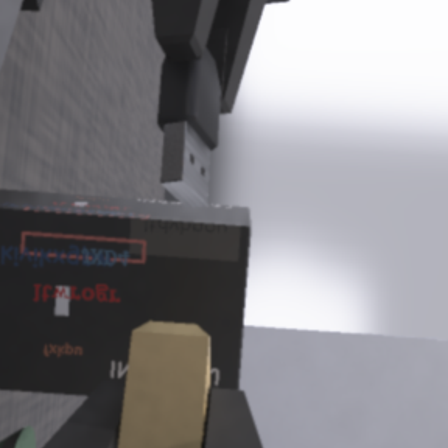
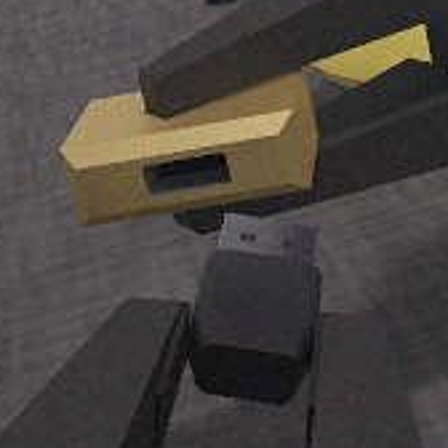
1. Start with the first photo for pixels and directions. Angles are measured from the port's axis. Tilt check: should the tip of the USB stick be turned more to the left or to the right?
left
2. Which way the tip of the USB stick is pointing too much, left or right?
It points too much to the right.
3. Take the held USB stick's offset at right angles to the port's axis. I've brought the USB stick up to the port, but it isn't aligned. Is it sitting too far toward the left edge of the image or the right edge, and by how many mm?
The left edge, 1 mm
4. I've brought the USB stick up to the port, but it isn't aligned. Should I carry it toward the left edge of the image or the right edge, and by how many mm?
The right edge, 1 mm
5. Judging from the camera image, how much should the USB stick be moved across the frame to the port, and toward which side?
1 mm toward the right
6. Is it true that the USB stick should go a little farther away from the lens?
Yes
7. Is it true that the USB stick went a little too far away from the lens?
No
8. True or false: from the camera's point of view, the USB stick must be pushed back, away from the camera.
True
